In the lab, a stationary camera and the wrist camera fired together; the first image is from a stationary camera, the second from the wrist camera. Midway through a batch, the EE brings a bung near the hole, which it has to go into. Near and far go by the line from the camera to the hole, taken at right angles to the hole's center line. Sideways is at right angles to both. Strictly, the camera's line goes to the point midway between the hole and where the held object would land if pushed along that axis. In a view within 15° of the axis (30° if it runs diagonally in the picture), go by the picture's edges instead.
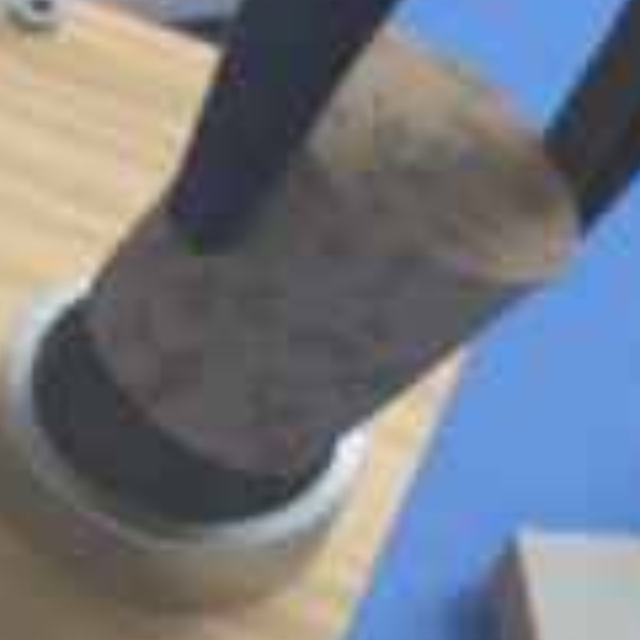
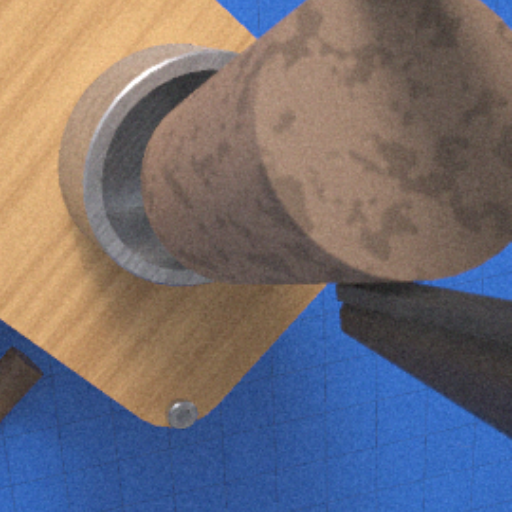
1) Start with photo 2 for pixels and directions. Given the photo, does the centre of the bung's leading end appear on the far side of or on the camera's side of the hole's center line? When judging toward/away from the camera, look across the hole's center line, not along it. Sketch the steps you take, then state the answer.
Photo 2: leading end at [236, 185], hole at [200, 173]
Photo 1: leading end at [209, 360], hole at [184, 398]
Let g be the gap along the axis, d the offset away from photo 2's camera, and s the offset downward in photo 2
s ≈ -0.7 mm
In photo 2 it looks 5.4 mm out along the axis: 0.49 g + 0.87 d = 5.4
In photo 1 it looks 4.8 mm out along the axis: 0.61 g - 0.78 d - 0.14 s = 4.8
Solving: g = 9.1 mm, d = 1.1 mm
Answer: Far side
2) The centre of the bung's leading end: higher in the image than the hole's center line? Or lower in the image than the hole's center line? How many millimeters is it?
Higher, 0.7 mm
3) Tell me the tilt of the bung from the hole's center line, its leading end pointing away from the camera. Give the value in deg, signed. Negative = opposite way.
+11
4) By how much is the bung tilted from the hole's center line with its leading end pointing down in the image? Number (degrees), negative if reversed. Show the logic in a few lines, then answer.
Leading end at [236, 185]
30 mm back along its center line: [365, 138]
If it were straight, that would be at [363, 244]
The difference has a component of 97.6 px up in the image
At about 8.95 px/mm, that's 97.6 / 8.95 = 10.9 mm
Its rear end leans asin(10.9 / 30) = 21° that way, so its leading end points down in the image
Answer: +21
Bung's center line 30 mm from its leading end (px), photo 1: [387, 188]
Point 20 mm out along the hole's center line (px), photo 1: [227, 290]
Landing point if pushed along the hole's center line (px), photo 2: [208, 172]
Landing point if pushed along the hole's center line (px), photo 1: [190, 408]
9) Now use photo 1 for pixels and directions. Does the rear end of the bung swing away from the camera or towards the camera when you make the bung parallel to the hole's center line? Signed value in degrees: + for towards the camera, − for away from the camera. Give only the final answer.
+15
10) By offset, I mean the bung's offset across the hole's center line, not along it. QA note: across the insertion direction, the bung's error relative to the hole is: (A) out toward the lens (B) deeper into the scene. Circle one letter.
A
